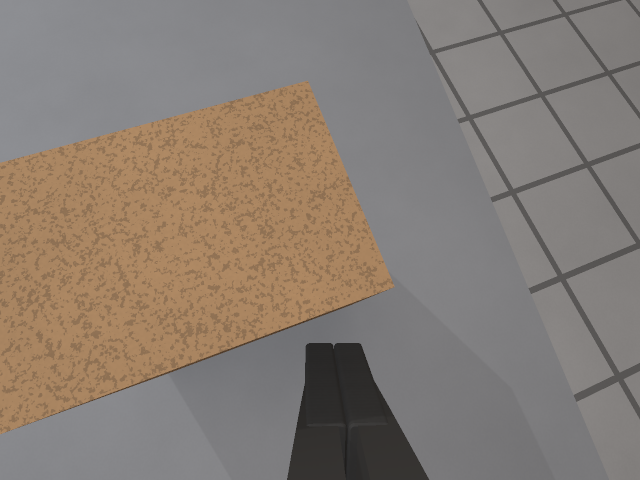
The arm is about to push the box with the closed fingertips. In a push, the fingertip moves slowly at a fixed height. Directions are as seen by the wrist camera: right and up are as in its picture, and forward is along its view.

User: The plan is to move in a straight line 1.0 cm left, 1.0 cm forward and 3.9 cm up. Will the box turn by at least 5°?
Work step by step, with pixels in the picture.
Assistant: The push goes from (333, 366) to (307, 259).
In the picture, it goes mostly up.
The center of mass is at (222, 260). Projected to the push's height, it's at (234, 269).
The push's line passes right of the center of mass.
Pushing up, right of the center of mass, turns it counterclockwise.
Answer: Yes.

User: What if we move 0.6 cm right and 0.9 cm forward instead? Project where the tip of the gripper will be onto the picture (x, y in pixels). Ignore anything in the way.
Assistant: (347, 356)

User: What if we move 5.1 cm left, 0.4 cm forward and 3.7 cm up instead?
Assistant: (201, 265)

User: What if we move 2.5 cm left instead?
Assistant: (264, 366)

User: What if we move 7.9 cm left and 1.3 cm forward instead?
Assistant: (142, 353)
